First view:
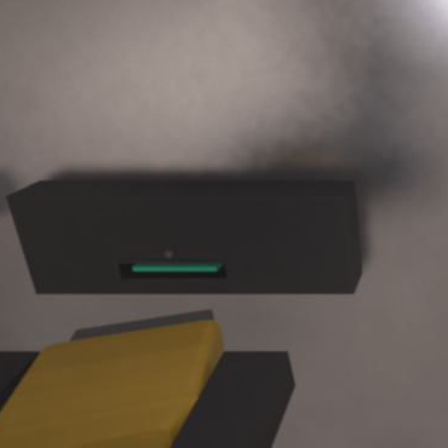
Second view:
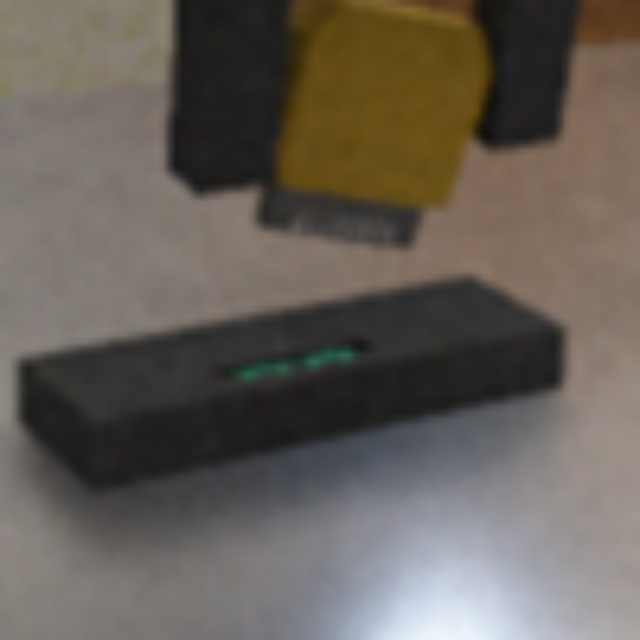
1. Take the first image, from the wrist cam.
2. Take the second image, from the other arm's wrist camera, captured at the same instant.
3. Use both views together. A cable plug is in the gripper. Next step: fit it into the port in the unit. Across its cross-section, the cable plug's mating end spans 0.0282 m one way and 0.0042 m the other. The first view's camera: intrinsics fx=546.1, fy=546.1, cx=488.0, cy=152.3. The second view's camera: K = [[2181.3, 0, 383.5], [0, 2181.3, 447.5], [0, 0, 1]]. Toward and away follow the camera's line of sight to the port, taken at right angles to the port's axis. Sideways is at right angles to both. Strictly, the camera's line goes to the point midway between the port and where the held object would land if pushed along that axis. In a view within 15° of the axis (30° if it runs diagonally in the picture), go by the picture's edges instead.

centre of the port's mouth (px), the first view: (172, 270)
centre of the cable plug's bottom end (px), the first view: (147, 325)
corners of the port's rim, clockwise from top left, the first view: (117, 263), (224, 263), (227, 278), (121, 278)
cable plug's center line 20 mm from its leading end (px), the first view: (119, 389)
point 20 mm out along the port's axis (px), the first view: (126, 315)
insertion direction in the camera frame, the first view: [0.00, -0.32, 0.95]
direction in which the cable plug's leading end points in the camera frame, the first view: [-0.27, -0.36, 0.89]
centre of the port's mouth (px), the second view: (297, 358)
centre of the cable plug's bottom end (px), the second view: (333, 236)
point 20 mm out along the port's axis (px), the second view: (299, 239)
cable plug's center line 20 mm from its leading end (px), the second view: (370, 114)
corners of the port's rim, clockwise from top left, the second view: (210, 369), (366, 339), (380, 348), (224, 379)
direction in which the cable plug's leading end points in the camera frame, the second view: [-0.29, 0.91, 0.30]
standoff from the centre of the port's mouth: 20.5 mm
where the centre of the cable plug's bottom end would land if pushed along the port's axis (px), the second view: (331, 358)
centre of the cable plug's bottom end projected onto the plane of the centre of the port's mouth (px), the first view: (192, 278)
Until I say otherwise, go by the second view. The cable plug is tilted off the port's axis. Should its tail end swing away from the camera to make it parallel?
no
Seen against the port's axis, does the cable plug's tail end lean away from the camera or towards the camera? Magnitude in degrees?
6 deg away
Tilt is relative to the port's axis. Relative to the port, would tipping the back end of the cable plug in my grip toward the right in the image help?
No
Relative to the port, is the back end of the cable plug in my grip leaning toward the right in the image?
Yes
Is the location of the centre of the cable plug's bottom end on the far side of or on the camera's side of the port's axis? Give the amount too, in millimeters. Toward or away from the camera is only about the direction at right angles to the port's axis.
0.5 mm to the far side
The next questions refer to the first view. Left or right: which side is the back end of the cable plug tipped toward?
Right
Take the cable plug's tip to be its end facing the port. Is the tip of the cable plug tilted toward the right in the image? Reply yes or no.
no
